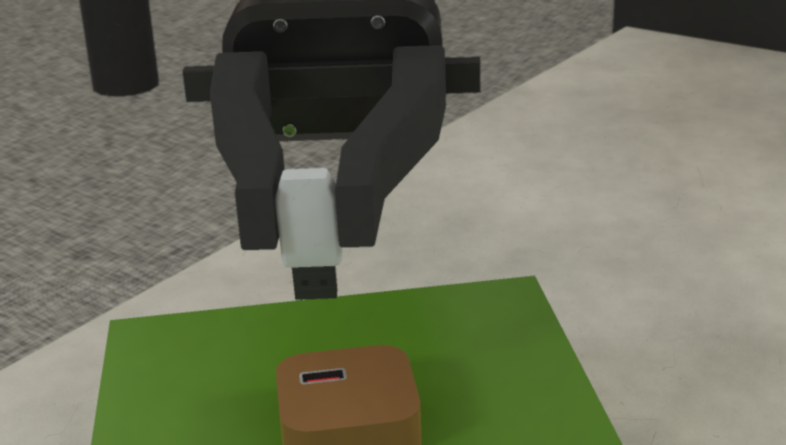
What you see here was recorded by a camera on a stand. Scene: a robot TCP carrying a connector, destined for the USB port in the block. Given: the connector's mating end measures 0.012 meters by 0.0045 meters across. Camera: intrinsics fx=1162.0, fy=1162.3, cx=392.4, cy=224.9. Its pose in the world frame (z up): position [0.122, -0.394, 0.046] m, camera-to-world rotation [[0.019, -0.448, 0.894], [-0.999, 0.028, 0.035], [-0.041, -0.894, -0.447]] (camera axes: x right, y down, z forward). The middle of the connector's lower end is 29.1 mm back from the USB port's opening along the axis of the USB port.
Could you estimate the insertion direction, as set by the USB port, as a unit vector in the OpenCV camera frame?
[0.04, 0.89, 0.45]

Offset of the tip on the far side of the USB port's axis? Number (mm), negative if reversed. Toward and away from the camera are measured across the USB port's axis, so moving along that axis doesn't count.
-2

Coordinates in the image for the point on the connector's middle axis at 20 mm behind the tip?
(310, 234)

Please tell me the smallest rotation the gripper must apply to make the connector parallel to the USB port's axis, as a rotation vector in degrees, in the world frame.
[1, 2, 0]

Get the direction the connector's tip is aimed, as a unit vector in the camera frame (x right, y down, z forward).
[0.05, 0.88, 0.48]

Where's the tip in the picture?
(316, 295)

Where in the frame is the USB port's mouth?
(322, 376)

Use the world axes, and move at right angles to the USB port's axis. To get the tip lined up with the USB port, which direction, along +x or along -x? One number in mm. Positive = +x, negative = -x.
2

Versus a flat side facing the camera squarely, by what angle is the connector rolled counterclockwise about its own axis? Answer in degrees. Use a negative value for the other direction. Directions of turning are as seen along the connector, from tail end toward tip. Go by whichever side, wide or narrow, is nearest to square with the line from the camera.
-7

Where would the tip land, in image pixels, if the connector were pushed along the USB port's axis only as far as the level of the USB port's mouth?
(323, 380)

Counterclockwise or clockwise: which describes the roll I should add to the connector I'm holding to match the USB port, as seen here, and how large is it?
Counterclockwise, 9°.

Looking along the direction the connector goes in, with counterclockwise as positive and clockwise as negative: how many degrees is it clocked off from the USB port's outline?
-9°

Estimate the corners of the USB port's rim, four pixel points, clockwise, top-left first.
(301, 374), (342, 369), (343, 378), (303, 382)

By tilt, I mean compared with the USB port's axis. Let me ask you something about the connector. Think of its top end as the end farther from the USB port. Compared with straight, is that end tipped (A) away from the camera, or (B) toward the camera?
B
